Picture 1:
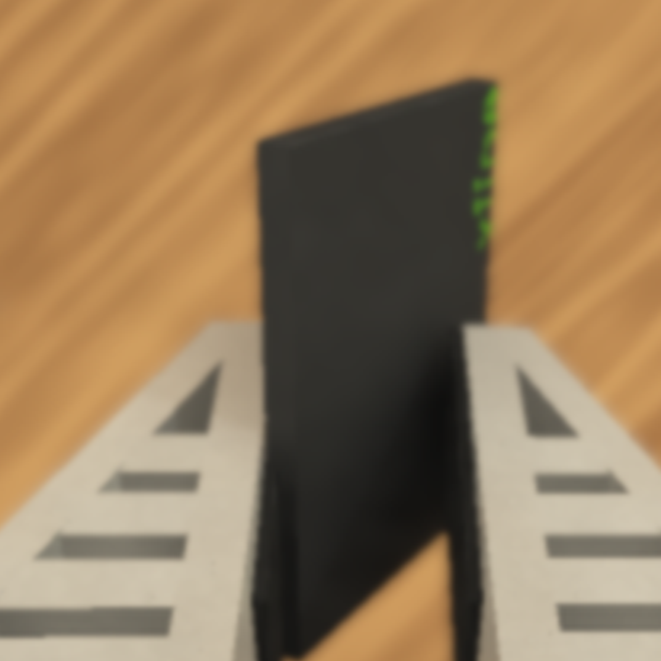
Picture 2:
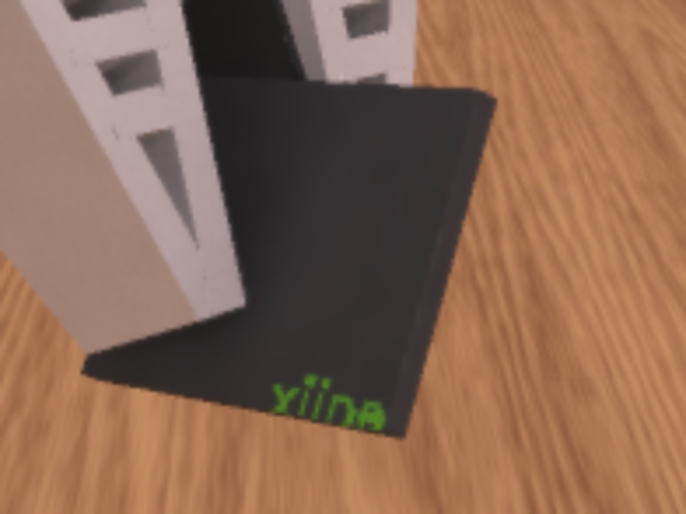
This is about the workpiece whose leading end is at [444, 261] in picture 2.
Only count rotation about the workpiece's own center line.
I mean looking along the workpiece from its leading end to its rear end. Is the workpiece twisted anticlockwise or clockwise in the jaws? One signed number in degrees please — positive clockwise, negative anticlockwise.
31
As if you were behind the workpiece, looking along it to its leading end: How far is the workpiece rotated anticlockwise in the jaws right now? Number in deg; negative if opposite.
31
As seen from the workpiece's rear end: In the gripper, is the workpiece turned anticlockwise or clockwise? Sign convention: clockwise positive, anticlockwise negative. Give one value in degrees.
-31
